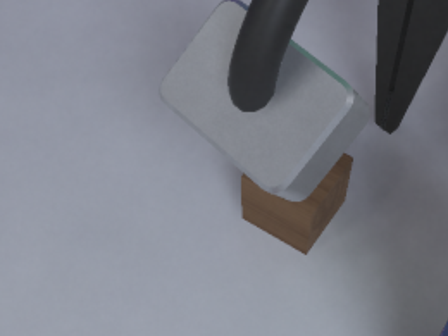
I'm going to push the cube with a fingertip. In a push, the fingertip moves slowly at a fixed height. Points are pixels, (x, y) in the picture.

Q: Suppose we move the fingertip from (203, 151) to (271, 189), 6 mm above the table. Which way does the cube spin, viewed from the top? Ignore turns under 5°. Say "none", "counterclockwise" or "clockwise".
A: none
